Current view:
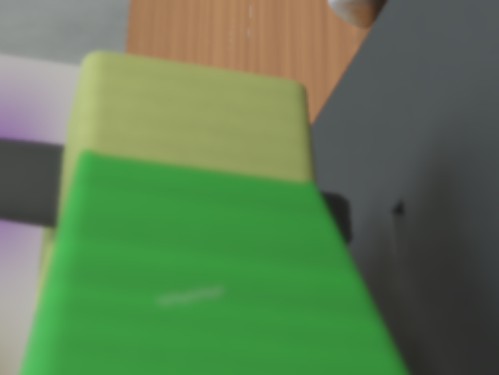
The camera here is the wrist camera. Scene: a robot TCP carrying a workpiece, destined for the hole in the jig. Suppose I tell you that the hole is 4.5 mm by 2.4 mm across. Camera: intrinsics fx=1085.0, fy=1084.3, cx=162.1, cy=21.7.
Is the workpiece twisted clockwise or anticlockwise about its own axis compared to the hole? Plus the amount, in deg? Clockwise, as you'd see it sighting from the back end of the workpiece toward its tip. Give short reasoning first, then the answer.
Across its tip, its midline runs from (346, 205) to (349, 243)
Matched to the hole, that would run from (346, 205) to (349, 243)
So it's rolled about 0°
Answer: 0°
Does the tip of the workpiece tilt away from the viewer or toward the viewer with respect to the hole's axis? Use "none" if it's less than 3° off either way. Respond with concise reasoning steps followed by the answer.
If it were straight, the workpiece would be seen about 71° from end-on
It's seen about 71° from end-on
Its back end leans 71 - 71 = 0°
Answer: none
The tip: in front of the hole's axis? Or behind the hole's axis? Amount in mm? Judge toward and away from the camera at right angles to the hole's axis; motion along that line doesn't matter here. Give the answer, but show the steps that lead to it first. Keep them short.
Tip at (347, 224), hole at (398, 232)
Gap along the axis ≈ 3.3 mm
Pushed straight in, it lands at (388, 229)
Its miss has a component of 10.6 px away from the viewer
Scale that way ≈ 4.95 px/mm
Offset = 10.6 / 4.95 = 2.1 mm
Answer: 2.1 mm behind
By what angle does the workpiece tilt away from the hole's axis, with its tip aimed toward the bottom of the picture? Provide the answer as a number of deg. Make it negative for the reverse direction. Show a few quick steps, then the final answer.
Tip at (347, 224)
20 mm back along its center line: (92, 190)
If it were straight, that would be at (92, 189)
The difference has a component of 0.1 px toward the bottom of the picture
At about 13.59 px/mm, that's 0.1 / 13.59 = 0.0 mm
Its back end leans asin(0.0 / 20) = 0° that way
Answer: 0
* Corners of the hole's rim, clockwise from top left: (401, 198), (407, 253), (395, 266), (390, 212)
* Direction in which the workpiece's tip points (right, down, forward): [0.98, 0.16, 0.15]
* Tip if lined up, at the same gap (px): (357, 226)
